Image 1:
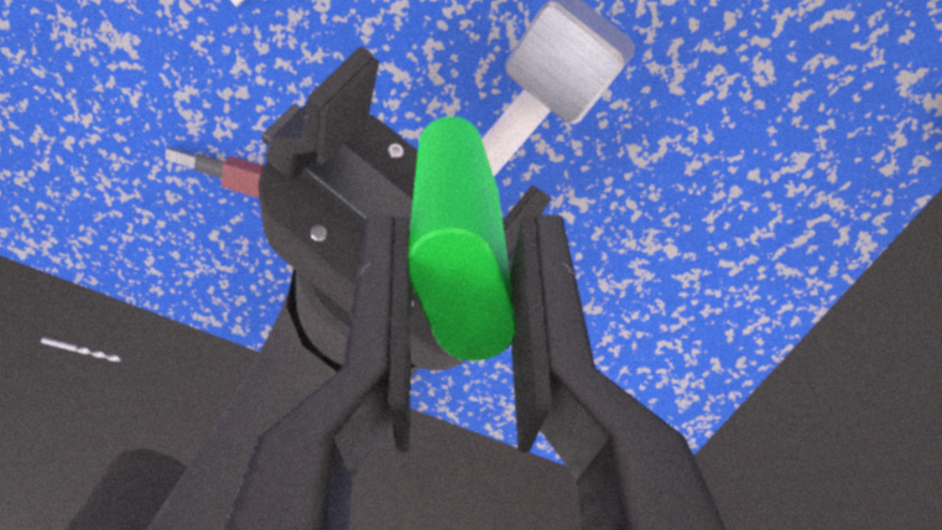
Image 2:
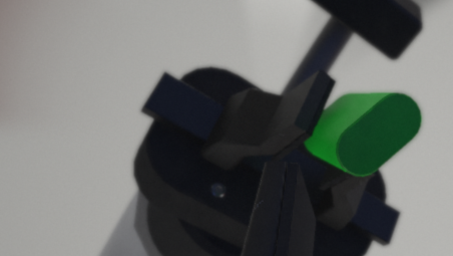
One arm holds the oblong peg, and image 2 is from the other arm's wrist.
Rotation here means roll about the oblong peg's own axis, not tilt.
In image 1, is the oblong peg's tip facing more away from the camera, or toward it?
away

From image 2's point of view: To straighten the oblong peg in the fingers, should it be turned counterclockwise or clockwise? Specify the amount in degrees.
counterclockwise, 19 degrees

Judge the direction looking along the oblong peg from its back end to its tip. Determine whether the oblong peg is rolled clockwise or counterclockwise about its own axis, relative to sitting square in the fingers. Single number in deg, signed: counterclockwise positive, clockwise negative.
19

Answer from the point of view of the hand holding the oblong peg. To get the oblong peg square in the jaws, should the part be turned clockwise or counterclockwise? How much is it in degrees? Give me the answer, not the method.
clockwise, 19 degrees

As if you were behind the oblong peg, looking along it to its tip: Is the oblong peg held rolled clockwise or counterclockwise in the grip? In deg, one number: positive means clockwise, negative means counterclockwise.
-19
